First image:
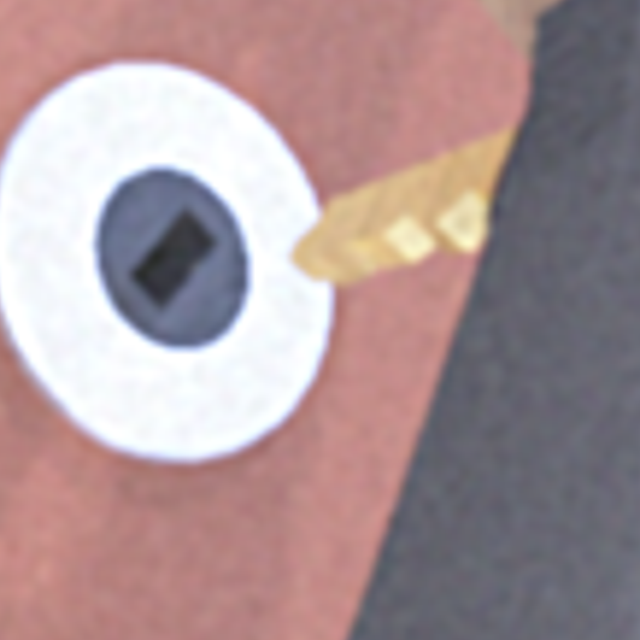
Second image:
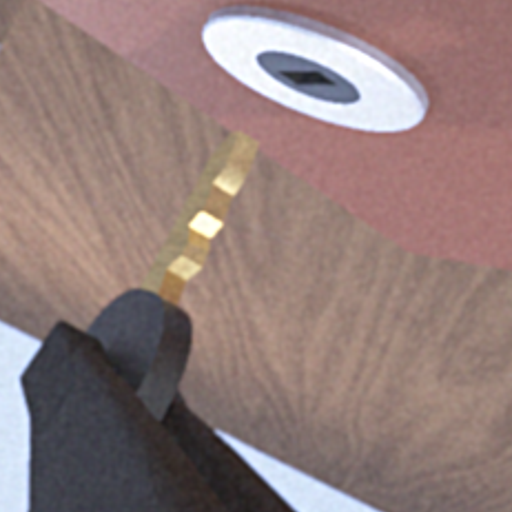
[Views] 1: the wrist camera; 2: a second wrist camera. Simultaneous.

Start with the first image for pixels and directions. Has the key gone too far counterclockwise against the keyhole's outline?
Yes
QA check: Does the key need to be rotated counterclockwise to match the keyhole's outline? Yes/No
No
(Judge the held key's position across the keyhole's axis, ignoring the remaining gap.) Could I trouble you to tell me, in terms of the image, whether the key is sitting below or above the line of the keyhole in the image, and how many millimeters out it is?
Below, 3 mm
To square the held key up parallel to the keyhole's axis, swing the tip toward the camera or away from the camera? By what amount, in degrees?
2° away
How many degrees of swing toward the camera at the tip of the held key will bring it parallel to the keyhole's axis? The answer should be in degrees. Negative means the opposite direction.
-2
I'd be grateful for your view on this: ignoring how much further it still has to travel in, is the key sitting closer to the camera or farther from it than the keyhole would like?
farther
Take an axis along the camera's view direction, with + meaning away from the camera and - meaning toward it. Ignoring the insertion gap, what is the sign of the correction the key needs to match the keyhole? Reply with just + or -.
-
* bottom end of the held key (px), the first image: x=303, y=262
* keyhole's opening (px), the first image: x=173, y=258
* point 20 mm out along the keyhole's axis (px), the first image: x=372, y=186
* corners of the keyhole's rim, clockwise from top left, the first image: x=185, y=203, x=219, y=242, x=161, y=313, x=127, y=274
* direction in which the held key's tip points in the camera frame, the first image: [-0.72, 0.27, 0.64]
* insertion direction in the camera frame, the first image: [-0.71, 0.24, 0.67]
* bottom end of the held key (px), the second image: x=246, y=137
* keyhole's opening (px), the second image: x=307, y=77
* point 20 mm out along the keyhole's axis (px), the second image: x=228, y=235
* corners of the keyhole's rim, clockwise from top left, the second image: x=276, y=70, x=318, y=69, x=339, y=85, x=296, y=85
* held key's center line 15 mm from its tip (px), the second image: x=182, y=255
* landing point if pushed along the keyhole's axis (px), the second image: x=283, y=62
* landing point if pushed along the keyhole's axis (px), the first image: x=211, y=294
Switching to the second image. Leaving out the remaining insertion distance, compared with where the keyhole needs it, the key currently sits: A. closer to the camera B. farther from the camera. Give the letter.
A
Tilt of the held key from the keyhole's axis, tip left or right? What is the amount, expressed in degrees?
1° right
